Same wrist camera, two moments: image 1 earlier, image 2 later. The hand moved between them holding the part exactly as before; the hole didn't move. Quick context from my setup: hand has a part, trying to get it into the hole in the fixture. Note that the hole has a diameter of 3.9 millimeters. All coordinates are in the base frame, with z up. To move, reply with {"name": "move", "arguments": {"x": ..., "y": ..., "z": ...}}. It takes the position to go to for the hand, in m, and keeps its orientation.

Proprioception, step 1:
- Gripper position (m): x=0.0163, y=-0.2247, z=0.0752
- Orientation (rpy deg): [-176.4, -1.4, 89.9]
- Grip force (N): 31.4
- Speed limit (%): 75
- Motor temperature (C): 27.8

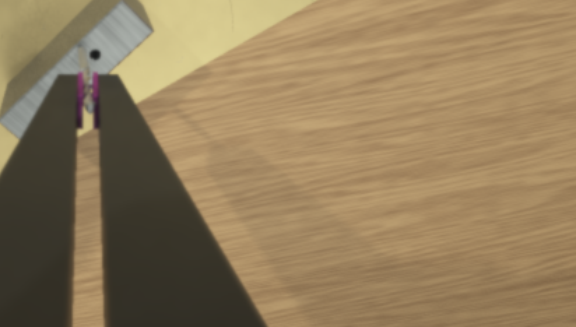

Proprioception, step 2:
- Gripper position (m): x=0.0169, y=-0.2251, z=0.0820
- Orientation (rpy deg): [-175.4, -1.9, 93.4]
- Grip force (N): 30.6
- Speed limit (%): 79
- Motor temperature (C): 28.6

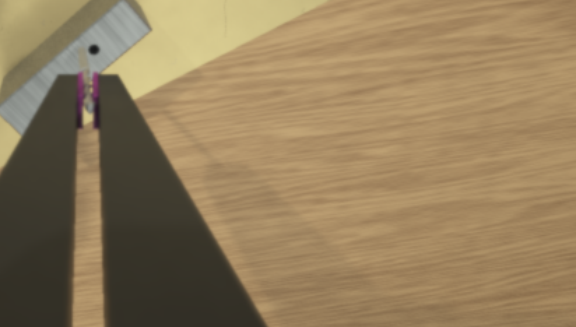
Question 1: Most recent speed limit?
79%
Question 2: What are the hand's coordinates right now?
x=0.0169, y=-0.2251, z=0.0820
